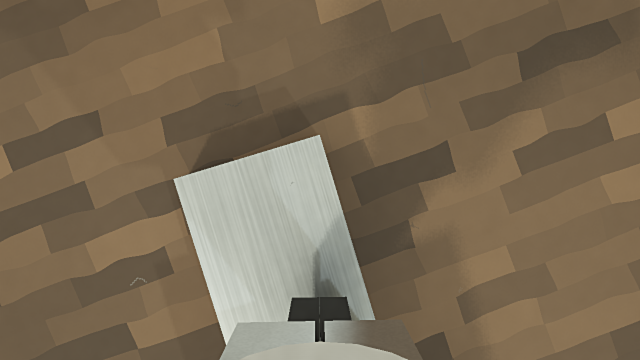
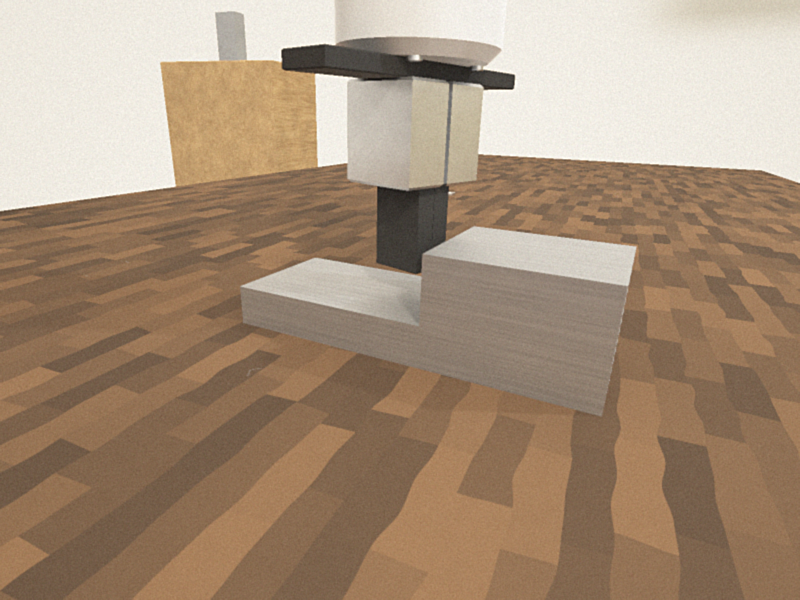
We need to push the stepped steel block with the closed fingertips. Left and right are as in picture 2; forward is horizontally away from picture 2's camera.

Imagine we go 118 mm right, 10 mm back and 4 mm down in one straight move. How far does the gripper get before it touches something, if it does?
About 9 mm
